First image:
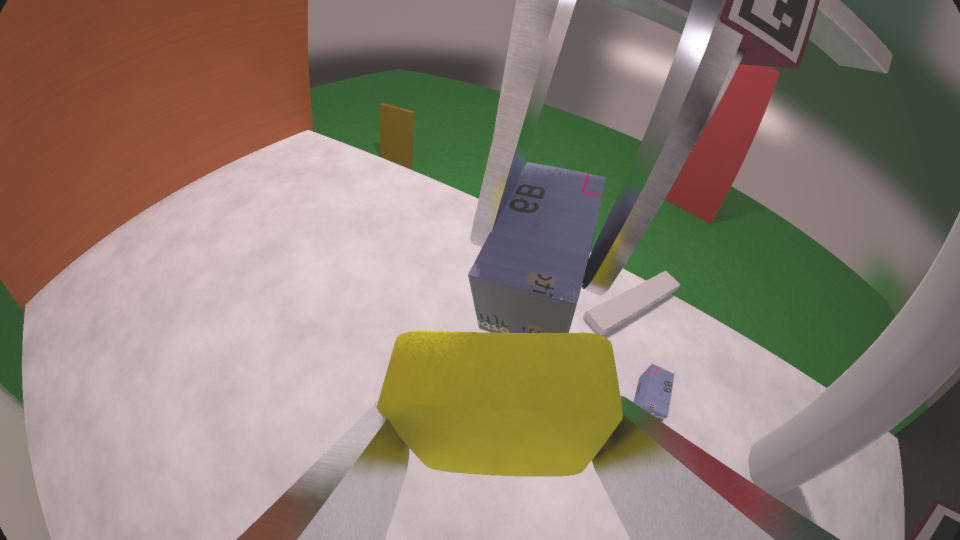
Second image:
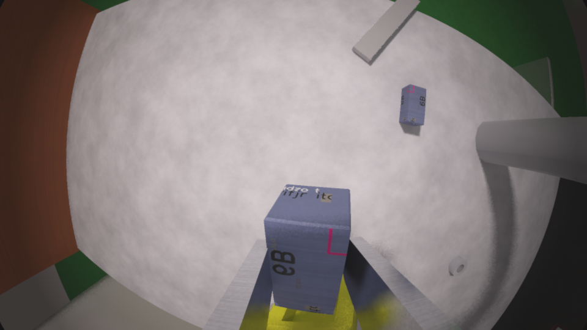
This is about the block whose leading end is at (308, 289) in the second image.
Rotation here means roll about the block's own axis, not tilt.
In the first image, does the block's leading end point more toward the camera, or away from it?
toward

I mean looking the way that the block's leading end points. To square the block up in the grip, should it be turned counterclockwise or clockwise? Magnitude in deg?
counterclockwise, 13°

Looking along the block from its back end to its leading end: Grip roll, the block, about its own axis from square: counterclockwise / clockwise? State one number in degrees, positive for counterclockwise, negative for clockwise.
-13

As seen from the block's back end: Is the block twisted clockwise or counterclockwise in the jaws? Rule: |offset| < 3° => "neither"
clockwise

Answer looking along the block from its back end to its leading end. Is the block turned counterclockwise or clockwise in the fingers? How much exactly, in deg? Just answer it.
clockwise, 13°
